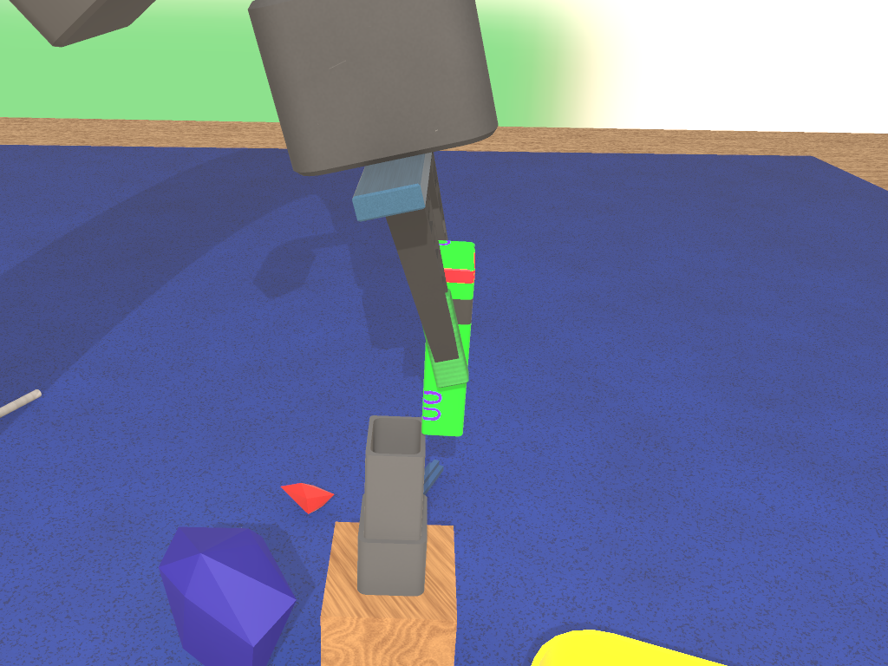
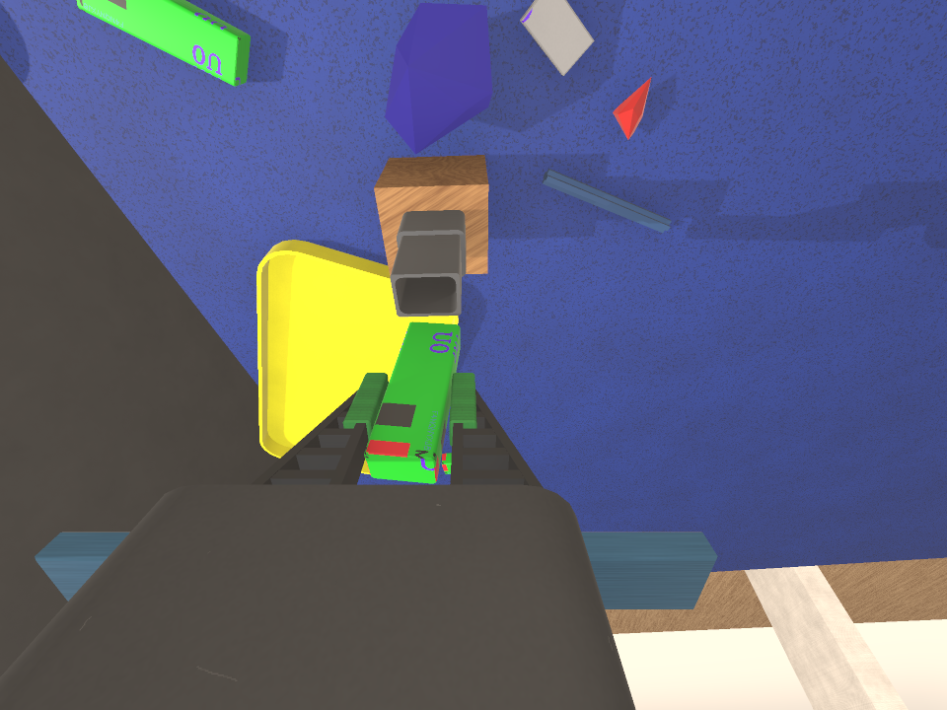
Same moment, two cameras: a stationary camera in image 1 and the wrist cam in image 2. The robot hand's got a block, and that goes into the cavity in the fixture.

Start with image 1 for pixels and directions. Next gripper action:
Swing the block's tail end 6° further from the camera, pivoting on its tip. Shift the block 15.0 mm to the left and 2.6 mm nearer to the camera. Then slide it straight in.
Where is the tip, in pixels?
[442, 418]
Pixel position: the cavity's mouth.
[396, 435]
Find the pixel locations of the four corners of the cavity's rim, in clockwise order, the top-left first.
[373, 417], [421, 419], [420, 454], [369, 453]
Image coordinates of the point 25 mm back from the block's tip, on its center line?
[446, 354]
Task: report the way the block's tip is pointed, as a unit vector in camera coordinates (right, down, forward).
[-0.05, 0.86, 0.50]
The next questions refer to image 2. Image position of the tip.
[435, 336]
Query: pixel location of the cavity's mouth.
[426, 295]
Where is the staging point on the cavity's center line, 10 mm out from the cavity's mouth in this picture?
[424, 311]
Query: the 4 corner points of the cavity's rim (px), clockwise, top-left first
[393, 278], [455, 276], [457, 312], [400, 314]
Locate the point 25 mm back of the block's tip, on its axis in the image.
[423, 381]
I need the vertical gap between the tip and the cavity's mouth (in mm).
5.9
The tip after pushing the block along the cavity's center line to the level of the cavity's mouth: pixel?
[436, 326]
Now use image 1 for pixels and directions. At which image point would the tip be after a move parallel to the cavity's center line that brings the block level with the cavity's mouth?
[441, 433]
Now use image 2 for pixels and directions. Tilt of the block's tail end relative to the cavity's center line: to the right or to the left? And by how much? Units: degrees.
6° left
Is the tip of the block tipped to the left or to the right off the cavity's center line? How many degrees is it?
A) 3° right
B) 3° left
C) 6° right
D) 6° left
C
